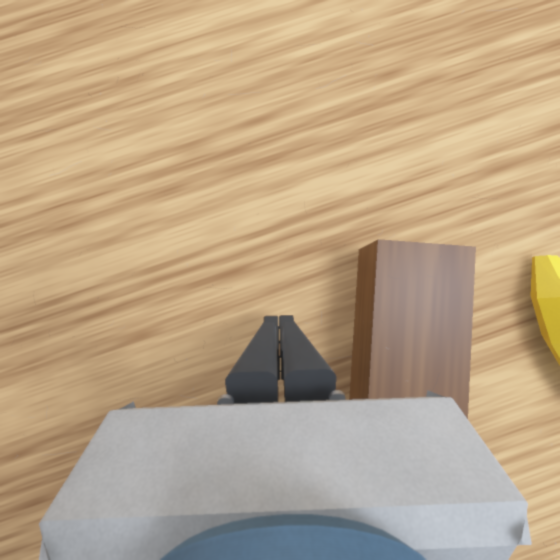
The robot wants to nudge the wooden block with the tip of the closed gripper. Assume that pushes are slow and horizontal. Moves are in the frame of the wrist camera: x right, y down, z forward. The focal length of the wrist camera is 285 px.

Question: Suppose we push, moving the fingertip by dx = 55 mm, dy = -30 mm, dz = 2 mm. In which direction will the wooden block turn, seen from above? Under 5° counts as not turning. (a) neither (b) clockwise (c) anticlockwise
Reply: b
